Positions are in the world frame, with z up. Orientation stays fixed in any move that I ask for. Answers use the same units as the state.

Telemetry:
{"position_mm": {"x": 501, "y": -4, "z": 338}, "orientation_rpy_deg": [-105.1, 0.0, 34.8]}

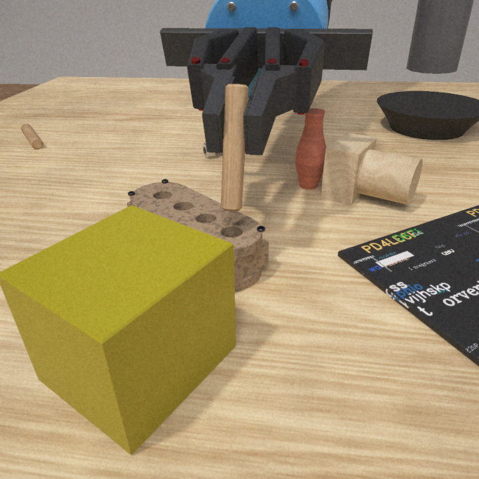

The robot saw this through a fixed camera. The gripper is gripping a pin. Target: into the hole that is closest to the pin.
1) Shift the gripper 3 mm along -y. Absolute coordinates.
{"x": 501, "y": -7, "z": 338}
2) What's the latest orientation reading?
[-105.1, 0.0, 34.8]
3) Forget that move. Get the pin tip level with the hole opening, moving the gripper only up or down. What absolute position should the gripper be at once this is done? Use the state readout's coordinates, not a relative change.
{"x": 501, "y": -4, "z": 326}
